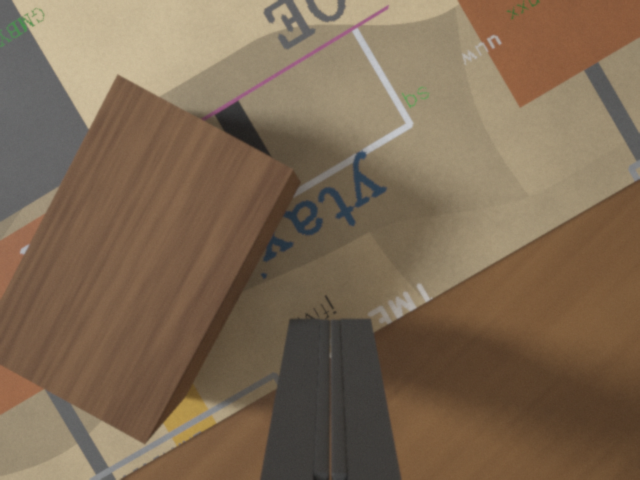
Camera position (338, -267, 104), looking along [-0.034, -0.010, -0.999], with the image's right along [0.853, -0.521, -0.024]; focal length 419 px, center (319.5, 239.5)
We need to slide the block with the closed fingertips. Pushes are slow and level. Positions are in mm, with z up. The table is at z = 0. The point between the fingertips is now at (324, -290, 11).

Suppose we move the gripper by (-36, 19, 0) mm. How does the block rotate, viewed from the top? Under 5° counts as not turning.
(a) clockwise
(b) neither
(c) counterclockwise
a
